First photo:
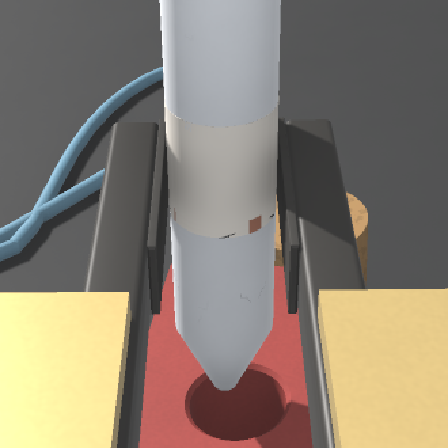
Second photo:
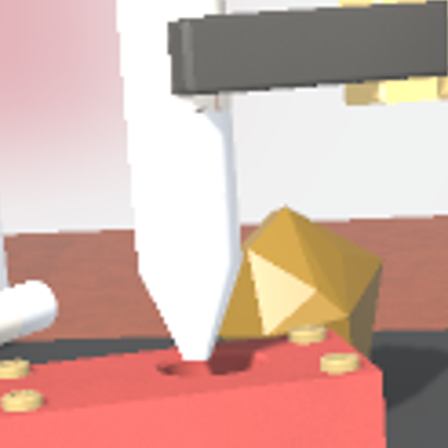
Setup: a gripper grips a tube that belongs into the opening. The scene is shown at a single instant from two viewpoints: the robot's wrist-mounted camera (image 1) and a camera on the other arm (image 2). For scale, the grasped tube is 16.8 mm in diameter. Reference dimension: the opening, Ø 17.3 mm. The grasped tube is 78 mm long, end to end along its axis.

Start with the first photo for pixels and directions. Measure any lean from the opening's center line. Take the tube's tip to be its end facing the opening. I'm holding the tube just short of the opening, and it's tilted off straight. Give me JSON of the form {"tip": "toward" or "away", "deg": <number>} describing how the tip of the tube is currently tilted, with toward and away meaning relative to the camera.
{"tip": "away", "deg": 2.5}
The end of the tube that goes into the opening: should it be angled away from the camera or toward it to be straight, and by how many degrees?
Toward the camera, 2.5°
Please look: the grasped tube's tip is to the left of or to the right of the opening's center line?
left
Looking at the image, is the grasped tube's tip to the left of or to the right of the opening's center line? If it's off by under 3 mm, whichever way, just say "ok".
ok
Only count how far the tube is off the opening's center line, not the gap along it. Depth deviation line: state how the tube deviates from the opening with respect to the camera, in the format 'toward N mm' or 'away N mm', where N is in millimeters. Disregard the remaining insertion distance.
away 3.3 mm
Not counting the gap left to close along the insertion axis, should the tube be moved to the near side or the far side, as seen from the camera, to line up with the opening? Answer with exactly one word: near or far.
near
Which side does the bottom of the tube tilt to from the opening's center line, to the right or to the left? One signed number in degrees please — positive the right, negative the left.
-4.7
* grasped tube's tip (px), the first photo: [224, 381]
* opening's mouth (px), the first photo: [237, 399]
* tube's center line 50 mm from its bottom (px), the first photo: [222, 146]
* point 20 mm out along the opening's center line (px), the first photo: [226, 312]
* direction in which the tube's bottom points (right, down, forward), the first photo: [0.02, 0.85, 0.52]
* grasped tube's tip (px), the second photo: [197, 359]
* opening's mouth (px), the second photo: [212, 362]
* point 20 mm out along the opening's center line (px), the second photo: [202, 241]
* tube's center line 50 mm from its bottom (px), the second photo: [173, 41]
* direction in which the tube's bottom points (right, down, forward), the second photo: [0.08, 0.96, 0.27]
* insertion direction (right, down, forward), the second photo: [0.08, 0.93, 0.36]
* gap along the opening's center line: 1.4 mm
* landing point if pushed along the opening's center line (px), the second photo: [198, 367]
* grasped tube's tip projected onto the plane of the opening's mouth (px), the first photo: [225, 387]
